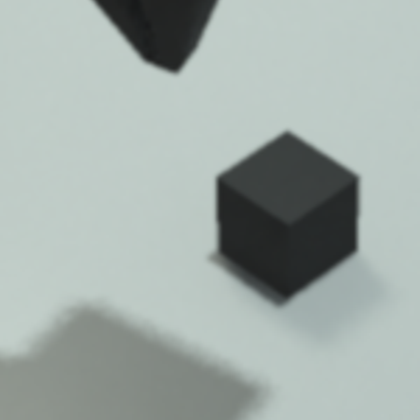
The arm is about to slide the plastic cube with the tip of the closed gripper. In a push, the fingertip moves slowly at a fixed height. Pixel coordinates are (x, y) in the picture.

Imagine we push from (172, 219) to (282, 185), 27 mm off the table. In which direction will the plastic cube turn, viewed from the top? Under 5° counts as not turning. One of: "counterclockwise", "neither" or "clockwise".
clockwise
